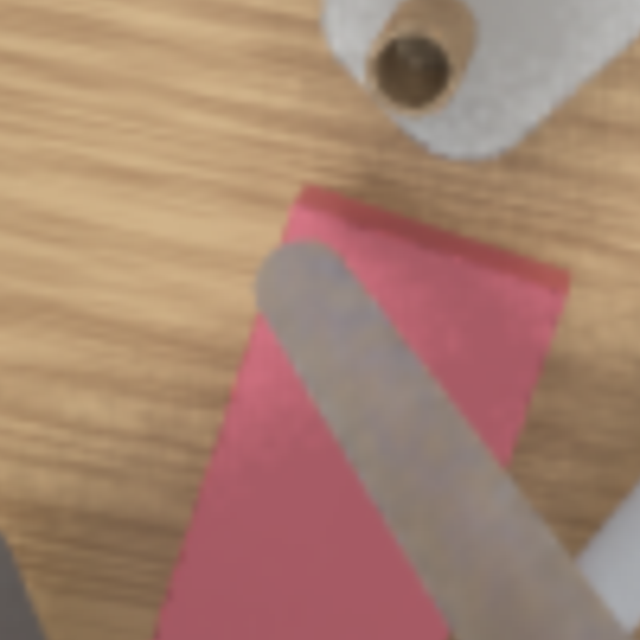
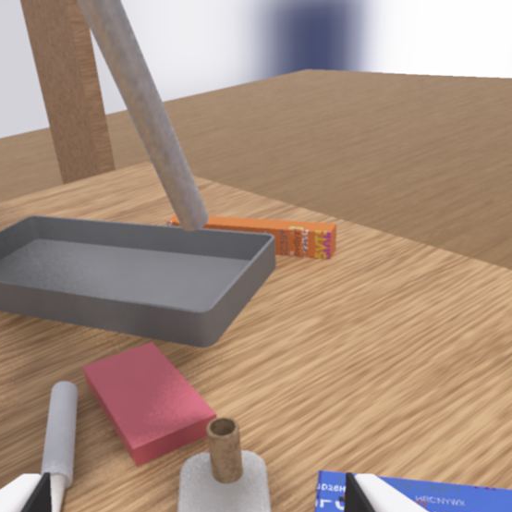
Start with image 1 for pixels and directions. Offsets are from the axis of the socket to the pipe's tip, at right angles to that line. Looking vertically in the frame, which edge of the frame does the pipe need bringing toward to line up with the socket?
The top edge
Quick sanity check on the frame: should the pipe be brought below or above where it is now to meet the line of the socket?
Above
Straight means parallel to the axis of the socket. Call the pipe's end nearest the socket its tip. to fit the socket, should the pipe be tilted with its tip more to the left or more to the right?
right
